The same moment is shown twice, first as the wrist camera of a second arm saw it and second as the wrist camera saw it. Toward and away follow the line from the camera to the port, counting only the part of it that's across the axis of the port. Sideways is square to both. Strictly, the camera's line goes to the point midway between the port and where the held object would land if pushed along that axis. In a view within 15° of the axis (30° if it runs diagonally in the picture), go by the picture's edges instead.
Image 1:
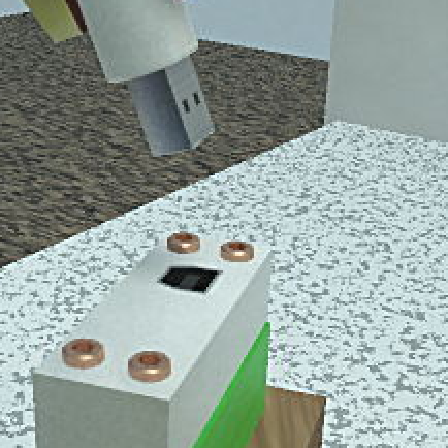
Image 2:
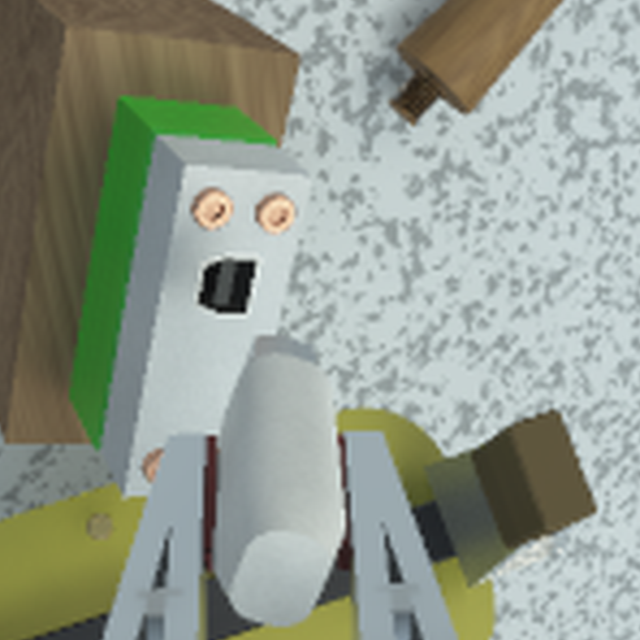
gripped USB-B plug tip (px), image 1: [182, 145]
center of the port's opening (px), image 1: [188, 278]
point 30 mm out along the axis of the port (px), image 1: [194, 86]
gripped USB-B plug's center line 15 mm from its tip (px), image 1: [147, 44]
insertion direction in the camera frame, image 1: [-0.03, 0.91, 0.42]
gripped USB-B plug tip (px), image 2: [275, 363]
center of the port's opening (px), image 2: [226, 285]
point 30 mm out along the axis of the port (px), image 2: [311, 387]
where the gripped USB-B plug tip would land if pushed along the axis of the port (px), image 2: [217, 293]
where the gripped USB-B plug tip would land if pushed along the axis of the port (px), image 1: [179, 280]

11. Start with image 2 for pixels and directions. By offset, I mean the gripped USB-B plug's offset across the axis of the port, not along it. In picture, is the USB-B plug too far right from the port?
No

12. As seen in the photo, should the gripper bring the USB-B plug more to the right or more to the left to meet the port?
It should bring it more to the right.

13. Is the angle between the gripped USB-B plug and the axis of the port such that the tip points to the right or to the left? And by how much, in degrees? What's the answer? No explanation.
15.7° right

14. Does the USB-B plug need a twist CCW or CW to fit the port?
It needs a 6.6° twist CCW.

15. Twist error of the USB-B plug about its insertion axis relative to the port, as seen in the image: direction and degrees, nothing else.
clockwise 6.6°

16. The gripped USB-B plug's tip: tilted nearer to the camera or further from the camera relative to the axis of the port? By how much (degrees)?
14.2° further

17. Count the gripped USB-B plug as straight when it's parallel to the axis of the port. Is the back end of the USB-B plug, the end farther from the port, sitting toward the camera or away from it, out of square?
Toward the camera

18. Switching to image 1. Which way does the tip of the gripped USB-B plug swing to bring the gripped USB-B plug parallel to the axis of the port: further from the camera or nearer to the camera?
further

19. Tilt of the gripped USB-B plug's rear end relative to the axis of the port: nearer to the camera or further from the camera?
further
